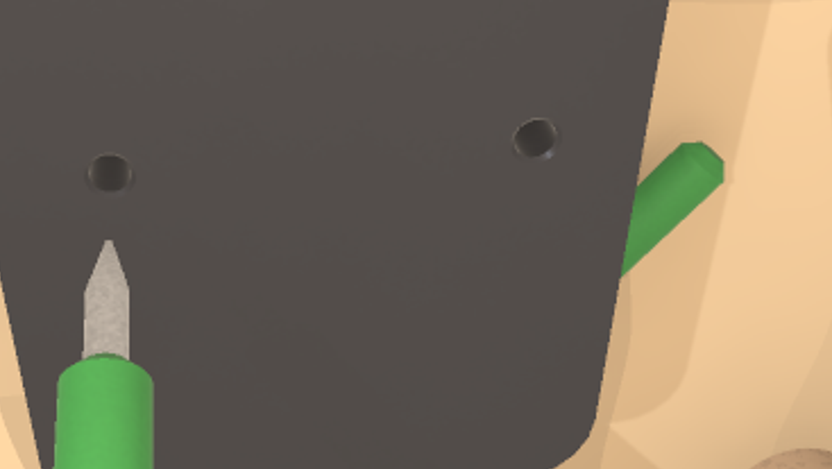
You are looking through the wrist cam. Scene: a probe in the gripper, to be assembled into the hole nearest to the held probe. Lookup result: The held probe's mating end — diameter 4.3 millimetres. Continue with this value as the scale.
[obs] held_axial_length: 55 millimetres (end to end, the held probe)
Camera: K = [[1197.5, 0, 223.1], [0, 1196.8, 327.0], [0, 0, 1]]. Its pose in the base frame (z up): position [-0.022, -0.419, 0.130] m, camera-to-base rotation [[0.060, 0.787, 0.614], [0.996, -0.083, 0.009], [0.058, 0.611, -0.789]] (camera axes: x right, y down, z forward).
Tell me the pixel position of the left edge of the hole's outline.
[88, 175]
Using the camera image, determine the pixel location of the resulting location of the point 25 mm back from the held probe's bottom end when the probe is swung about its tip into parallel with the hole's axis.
[103, 406]
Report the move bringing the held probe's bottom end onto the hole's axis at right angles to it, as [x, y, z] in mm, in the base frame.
[-0.6, 0.0, 0.0]
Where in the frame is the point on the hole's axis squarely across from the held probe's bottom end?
[108, 236]
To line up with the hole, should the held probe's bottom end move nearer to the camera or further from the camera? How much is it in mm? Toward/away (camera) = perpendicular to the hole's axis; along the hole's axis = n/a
nearer, 0.6 mm
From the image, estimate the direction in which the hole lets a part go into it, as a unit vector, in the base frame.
[0.00, 0.00, -1.00]
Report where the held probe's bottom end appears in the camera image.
[108, 241]
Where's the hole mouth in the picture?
[110, 176]
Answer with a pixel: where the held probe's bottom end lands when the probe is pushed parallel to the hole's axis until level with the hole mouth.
[110, 180]
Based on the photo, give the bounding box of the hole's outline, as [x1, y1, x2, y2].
[88, 157, 131, 194]
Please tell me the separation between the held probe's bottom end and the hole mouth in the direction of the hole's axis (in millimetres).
11.9 mm
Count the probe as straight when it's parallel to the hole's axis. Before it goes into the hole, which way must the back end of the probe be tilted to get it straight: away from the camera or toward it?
The back end must be tilted 17° toward the camera.
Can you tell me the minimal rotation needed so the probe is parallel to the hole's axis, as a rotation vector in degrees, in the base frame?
[-2, -17, 0]
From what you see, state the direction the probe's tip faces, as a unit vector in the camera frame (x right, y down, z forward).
[-0.04, -0.81, 0.58]
